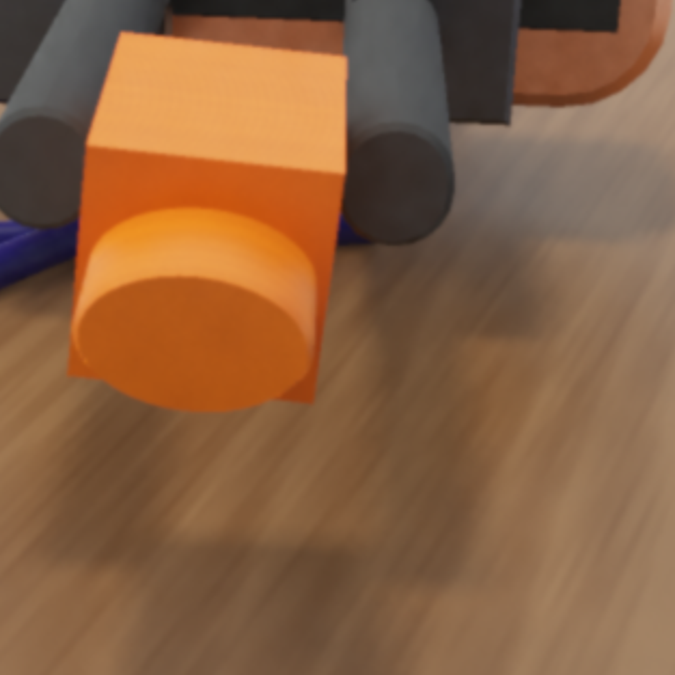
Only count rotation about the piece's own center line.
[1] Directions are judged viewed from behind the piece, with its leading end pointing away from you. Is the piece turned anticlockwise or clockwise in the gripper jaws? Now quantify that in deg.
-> 4 deg anticlockwise
